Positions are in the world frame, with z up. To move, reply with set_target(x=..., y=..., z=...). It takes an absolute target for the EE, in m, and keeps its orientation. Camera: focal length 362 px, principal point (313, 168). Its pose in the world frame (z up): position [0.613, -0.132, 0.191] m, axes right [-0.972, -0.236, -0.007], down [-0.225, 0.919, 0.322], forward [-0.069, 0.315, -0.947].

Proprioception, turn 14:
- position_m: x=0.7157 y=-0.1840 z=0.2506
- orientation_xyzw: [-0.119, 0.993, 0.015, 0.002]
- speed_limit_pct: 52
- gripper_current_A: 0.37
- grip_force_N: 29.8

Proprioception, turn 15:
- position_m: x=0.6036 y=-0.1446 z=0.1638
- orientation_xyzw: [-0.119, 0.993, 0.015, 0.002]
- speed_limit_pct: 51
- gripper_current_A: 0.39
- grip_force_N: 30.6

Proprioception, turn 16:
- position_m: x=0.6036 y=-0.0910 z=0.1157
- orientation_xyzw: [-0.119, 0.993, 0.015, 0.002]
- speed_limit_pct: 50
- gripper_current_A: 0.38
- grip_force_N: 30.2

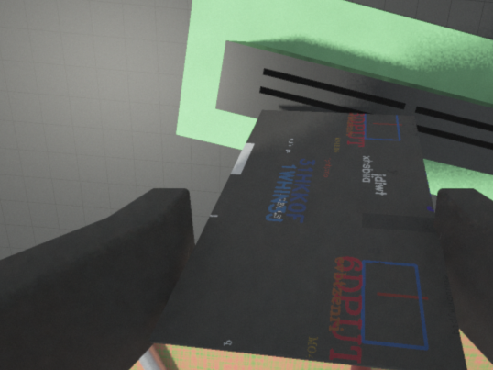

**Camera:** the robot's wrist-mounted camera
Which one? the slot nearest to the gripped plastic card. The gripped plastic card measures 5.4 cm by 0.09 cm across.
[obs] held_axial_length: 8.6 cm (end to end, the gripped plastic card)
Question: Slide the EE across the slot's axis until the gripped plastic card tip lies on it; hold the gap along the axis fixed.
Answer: set_target(x=0.6053, y=-0.0911, z=0.1157)
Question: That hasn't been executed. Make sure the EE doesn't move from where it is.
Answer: set_target(x=0.6036, y=-0.0910, z=0.1157)
